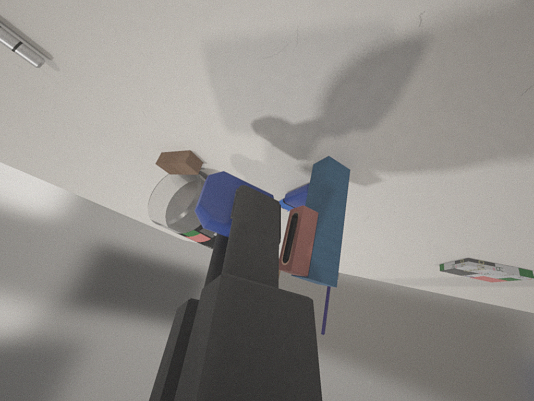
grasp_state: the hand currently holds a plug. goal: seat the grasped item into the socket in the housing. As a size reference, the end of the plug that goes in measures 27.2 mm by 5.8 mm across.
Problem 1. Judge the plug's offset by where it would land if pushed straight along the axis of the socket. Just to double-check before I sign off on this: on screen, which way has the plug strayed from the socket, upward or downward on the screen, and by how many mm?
Upward, 3.6 mm

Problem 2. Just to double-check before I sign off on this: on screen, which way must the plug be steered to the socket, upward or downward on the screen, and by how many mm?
Downward, 3.6 mm

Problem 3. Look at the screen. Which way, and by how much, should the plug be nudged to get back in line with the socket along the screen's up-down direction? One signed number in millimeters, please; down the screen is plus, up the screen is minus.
+3.6 mm

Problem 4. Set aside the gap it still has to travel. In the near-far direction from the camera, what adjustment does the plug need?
Move it nearer the camera.

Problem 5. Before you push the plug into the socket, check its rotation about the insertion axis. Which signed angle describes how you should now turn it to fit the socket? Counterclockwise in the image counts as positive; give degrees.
-21.8°
